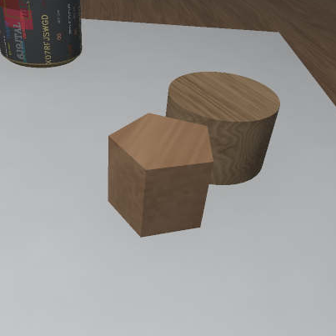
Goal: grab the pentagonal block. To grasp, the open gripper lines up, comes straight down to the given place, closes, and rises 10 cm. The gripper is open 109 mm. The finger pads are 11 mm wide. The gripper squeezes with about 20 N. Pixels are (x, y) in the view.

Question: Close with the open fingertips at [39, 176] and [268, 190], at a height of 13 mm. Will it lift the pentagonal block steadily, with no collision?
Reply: Yes
